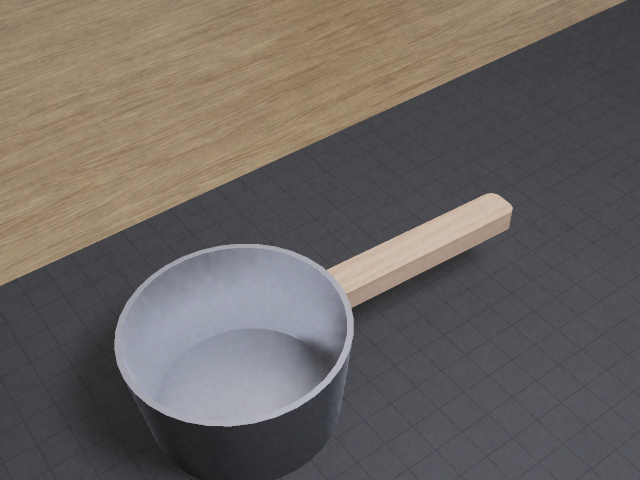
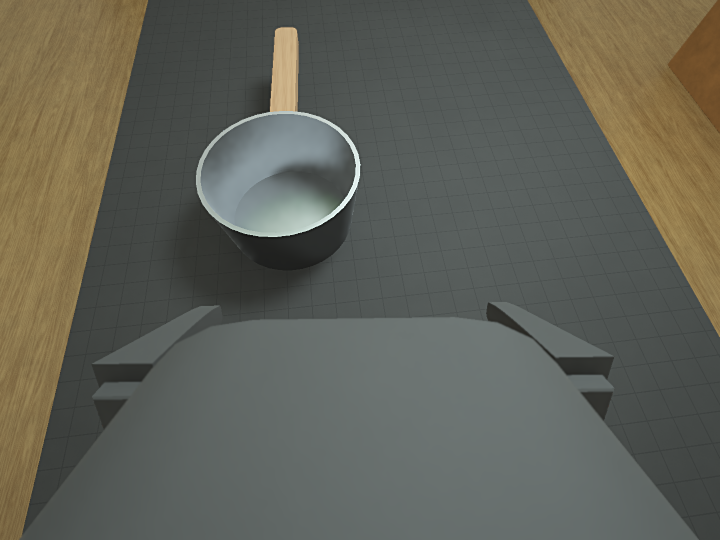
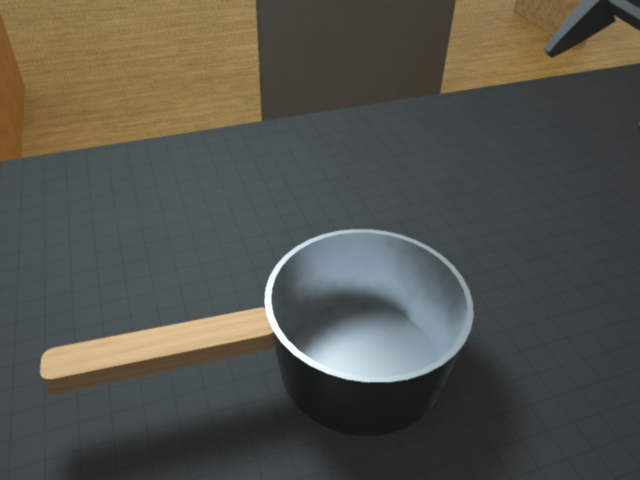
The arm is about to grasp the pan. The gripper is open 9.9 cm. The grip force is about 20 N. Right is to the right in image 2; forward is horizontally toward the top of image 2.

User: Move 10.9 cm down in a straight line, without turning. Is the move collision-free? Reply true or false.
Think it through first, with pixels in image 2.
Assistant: Path of the gripper's tip: [354, 310] to [355, 372]
Height above the table: 16.3 cm to 5.3 cm
Nothing is in the way.
Answer: true
